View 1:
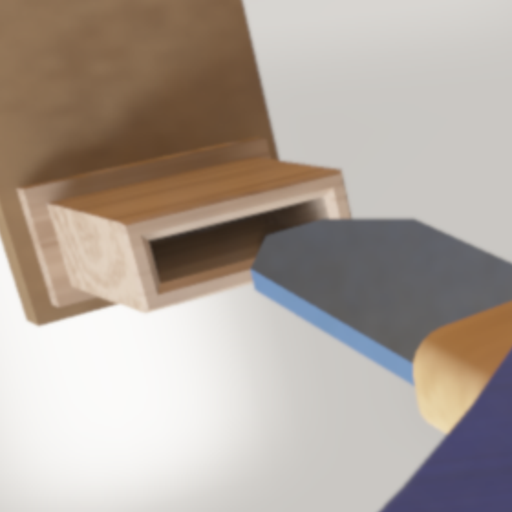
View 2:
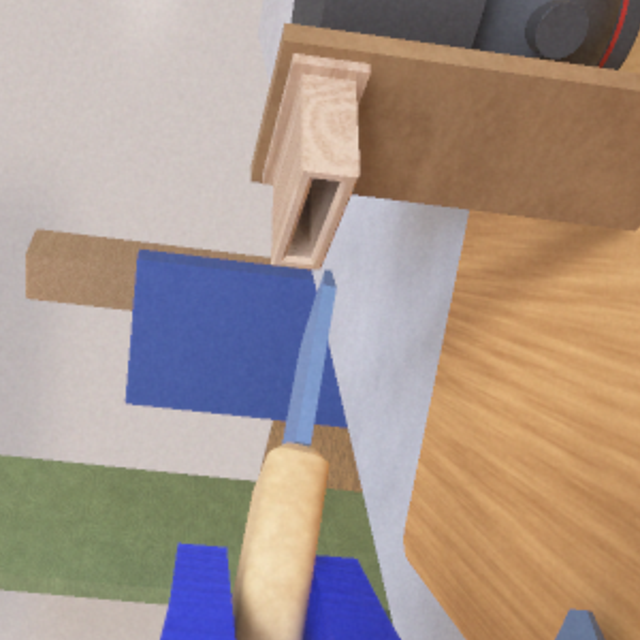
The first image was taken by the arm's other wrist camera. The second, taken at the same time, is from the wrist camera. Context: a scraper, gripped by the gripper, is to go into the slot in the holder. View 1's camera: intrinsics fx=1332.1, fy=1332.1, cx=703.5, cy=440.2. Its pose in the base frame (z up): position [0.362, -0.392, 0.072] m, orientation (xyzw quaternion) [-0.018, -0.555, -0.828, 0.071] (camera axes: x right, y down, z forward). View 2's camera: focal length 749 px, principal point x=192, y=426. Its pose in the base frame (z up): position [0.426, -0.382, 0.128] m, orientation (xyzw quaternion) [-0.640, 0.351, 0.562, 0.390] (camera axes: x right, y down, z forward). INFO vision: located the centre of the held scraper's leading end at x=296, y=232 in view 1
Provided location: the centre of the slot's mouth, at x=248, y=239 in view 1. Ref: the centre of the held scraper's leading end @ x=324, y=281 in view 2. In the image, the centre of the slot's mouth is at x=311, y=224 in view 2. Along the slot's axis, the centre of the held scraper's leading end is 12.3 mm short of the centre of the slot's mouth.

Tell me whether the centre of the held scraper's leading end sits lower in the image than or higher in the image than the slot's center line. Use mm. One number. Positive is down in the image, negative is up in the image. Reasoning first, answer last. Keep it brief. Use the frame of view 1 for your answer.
Tip at x=296, y=232, slot at x=248, y=239
Gap along the axis ≈ 12.3 mm
Pushed straight in, it lands at x=244, y=220
Its miss has a component of 17.7 px up in the image
Scale that way ≈ 9.29 px/mm
Offset = 17.7 / 9.29 = 1.9 mm
=> -1.9
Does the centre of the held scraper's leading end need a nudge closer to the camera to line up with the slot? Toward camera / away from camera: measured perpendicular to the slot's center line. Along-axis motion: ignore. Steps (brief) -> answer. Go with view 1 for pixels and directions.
View 1: tip at x=296, y=232, slot at x=248, y=239
View 2: tip at x=324, y=281, slot at x=311, y=224
Let g be the gap along the axis, d the offset away from view 1's camera, and s the offset downward in view 1
s ≈ -1.9 mm
In view 1 it looks 4.3 mm out along the axis: 0.42 g + 0.91 d + 0.01 s = 4.3
In view 2 it looks 9.6 mm out along the axis: 0.75 g + 0.5 d - 0.43 s = 9.6
Solving: g = 12.3 mm, d = -1.0 mm
=> no
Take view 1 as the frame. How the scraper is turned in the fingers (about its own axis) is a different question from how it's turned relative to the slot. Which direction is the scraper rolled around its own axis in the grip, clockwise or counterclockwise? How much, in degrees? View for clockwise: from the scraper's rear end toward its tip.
0 degrees
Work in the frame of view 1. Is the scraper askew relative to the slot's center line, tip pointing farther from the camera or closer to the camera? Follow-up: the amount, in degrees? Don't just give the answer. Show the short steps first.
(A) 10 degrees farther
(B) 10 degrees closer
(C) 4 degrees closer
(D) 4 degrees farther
Tip at x=296, y=232
30 mm back along its center line: x=464, y=319
If it were straight, that would be at x=459, y=268
The difference has a component of 18.9 px farther from the camera
At about 9.86 px/mm, that's 18.9 / 9.86 = 1.9 mm
Its rear end leans asin(1.9 / 30) = 4° that way, so its tip points closer to the camera
=> C
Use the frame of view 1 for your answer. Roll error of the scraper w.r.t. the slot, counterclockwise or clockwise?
counterclockwise
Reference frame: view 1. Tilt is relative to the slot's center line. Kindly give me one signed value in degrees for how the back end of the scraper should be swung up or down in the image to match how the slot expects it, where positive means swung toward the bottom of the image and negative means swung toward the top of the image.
-8°
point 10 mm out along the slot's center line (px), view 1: x=290, y=249
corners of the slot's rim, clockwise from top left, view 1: x=151, y=241, x=327, y=196, x=336, y=237, x=163, y=285
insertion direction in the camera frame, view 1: [-0.68, -0.21, 0.70]
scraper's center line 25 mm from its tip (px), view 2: x=302, y=405
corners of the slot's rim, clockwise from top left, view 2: x=313, y=181, x=340, y=185, x=310, y=261, x=286, y=258
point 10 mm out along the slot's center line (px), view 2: x=312, y=269
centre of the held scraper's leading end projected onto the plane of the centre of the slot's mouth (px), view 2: x=323, y=226
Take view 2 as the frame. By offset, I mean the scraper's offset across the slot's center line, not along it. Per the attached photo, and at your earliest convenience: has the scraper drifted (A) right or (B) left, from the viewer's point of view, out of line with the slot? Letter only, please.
A
